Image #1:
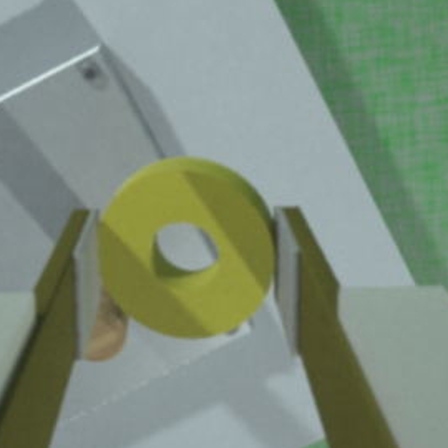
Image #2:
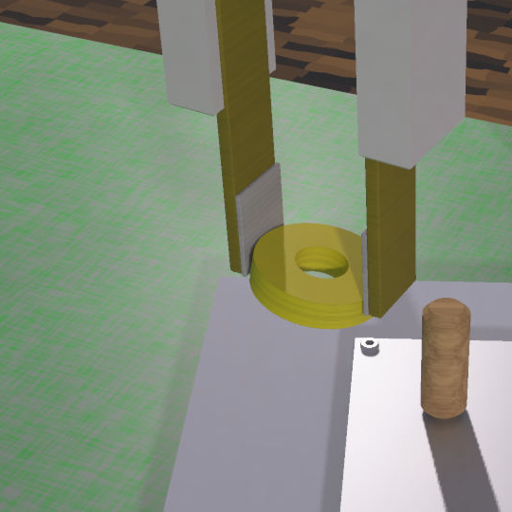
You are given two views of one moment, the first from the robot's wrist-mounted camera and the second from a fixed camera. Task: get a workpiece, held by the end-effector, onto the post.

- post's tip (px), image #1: (96, 340)
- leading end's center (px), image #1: (190, 238)
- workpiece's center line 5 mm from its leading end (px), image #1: (186, 249)
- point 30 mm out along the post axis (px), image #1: (78, 420)
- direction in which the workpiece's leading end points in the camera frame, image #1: [0.15, -0.21, 0.97]
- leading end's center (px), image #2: (316, 287)
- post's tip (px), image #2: (446, 307)
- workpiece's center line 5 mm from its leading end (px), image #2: (319, 272)
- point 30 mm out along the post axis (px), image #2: (449, 215)
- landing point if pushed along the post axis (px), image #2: (318, 344)
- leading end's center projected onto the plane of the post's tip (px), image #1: (189, 208)
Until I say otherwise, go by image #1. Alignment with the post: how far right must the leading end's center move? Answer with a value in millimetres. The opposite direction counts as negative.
-17.5
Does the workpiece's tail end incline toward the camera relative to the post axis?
no
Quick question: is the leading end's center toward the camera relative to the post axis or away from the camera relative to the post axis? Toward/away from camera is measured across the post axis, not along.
toward
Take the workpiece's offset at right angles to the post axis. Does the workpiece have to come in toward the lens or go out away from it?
out
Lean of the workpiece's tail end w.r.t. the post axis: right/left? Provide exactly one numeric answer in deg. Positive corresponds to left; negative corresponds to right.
10
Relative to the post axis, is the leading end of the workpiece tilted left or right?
right
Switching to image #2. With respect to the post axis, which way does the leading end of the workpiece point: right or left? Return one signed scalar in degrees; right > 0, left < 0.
-10
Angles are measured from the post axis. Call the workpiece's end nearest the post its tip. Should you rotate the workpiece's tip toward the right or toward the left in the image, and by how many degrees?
Toward the right, 10°
